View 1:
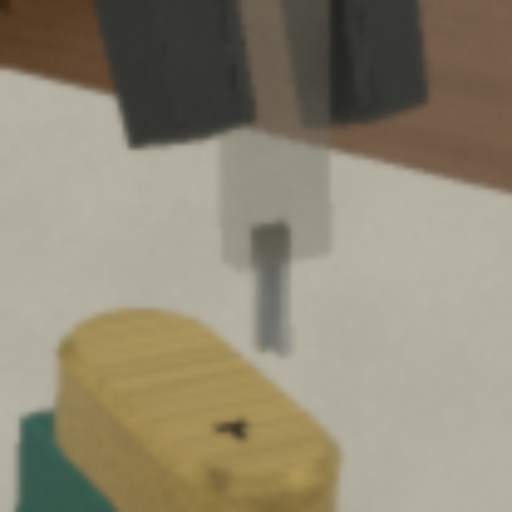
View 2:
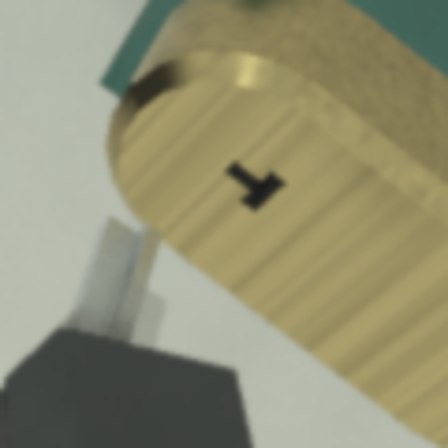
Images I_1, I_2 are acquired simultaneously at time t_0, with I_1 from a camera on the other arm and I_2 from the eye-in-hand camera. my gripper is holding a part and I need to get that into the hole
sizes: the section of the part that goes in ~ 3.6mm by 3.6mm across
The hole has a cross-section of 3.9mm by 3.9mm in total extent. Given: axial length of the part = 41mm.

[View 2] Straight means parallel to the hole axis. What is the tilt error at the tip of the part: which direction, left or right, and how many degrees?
Left, 7°

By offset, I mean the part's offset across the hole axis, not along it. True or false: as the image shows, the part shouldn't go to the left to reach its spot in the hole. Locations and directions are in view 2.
True

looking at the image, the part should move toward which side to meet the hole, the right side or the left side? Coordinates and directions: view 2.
the right side

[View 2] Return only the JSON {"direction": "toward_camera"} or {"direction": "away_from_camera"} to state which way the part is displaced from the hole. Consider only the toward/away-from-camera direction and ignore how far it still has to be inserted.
{"direction": "toward_camera"}
